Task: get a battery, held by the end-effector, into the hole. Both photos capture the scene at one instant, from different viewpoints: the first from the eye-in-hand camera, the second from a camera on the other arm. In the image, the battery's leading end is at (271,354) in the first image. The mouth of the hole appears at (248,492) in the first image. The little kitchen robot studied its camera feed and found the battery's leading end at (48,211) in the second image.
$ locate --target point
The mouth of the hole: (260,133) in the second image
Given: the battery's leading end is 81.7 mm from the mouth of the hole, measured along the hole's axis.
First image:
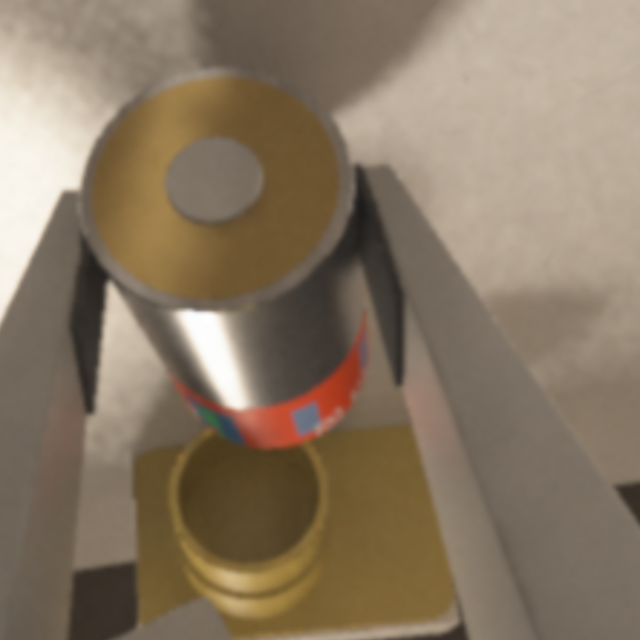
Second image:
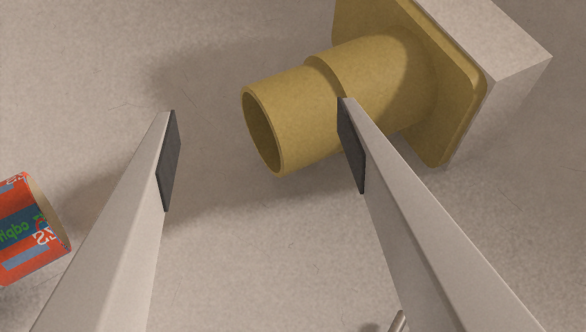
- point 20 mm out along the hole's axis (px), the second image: (213,152)
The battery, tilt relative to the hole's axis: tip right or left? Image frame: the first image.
right
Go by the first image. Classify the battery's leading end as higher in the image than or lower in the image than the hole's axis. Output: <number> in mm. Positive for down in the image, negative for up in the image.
-5.1
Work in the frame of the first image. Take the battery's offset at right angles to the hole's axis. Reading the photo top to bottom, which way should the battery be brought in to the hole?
Toward the bottom
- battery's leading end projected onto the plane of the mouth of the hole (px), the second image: (254,128)
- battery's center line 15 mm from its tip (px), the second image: (6,232)
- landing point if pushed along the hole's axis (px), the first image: (273,471)
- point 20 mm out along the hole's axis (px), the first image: (246,471)
